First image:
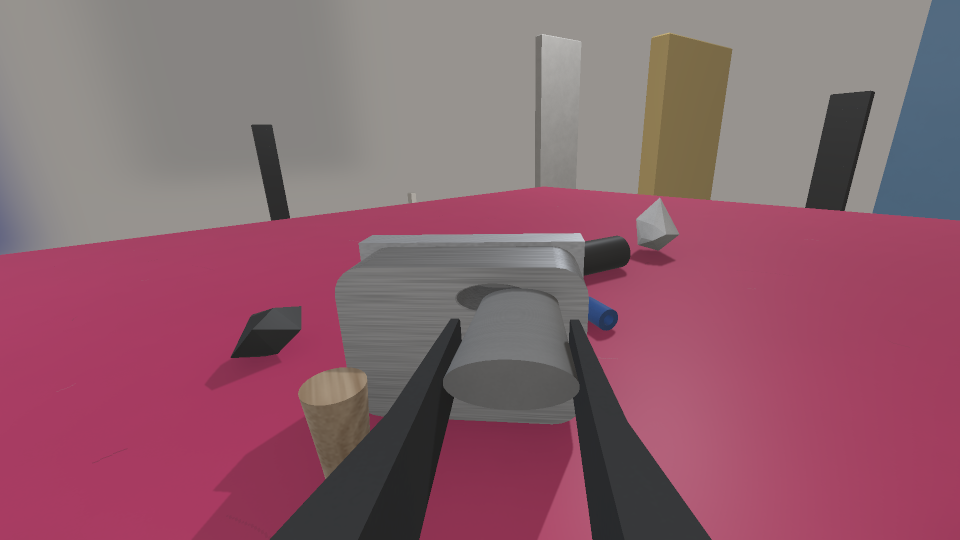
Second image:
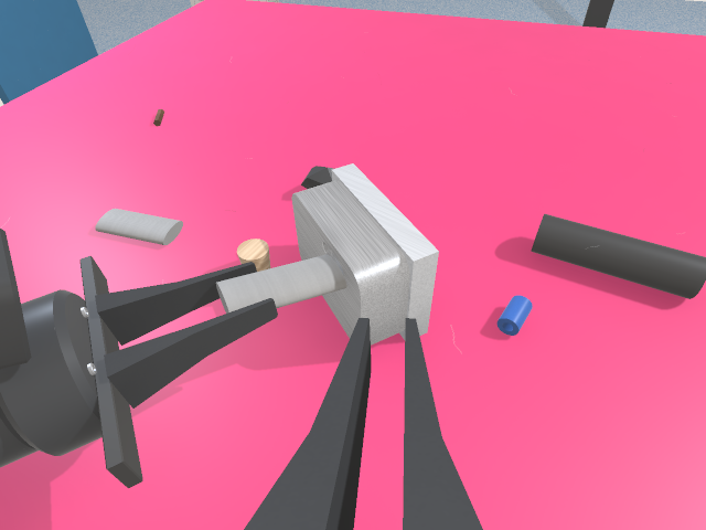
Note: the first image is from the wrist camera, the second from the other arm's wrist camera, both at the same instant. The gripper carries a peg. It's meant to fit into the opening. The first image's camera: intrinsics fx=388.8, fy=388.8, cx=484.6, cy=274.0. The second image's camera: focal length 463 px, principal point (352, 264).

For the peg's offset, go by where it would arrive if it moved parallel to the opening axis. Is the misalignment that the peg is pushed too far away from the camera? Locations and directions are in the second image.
No
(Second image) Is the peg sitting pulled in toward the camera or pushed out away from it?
Pulled in toward the camera, 5.9 mm.
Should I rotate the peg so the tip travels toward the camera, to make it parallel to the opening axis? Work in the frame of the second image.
yes
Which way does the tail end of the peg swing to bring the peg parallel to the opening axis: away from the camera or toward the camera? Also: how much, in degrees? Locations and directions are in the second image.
5° away
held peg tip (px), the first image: (519, 303)
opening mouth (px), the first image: (493, 299)
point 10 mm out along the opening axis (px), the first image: (491, 310)
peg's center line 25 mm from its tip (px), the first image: (516, 326)
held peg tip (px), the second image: (335, 270)
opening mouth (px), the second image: (332, 258)
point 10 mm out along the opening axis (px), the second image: (315, 264)
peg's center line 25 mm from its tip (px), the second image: (291, 283)
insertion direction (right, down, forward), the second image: [0.89, -0.34, 0.31]
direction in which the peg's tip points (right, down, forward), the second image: [0.88, -0.24, 0.40]
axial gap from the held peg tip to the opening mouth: 2.5 mm
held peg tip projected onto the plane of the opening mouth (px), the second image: (339, 269)
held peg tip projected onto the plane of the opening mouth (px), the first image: (519, 300)
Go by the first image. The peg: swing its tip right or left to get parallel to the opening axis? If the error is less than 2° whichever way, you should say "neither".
neither
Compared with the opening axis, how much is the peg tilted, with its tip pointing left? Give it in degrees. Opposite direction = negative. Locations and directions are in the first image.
-1
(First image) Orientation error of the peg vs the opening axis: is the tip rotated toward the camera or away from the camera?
away
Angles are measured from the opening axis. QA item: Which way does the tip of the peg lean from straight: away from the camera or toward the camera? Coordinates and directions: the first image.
The tip leans 7° away from the camera.
